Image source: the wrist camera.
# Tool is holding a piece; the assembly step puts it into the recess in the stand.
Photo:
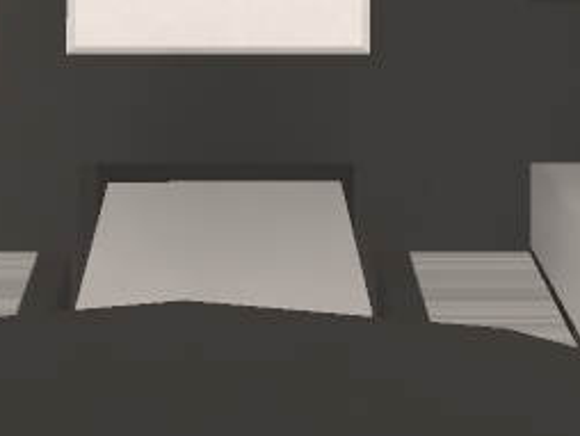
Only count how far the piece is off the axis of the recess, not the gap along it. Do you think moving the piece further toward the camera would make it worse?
Yes
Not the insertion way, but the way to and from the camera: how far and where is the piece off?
1.2 mm too close to the camera
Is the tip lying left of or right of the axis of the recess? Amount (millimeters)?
right, 0.1 mm
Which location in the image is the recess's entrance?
(223, 247)
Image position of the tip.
(224, 233)
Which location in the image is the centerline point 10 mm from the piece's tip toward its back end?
(224, 283)
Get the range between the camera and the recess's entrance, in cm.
12.3 cm
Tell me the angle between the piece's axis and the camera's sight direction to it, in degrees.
20°
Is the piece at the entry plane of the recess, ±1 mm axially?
yes
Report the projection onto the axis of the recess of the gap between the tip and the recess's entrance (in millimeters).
0.2 mm
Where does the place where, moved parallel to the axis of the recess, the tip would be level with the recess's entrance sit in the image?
(224, 232)
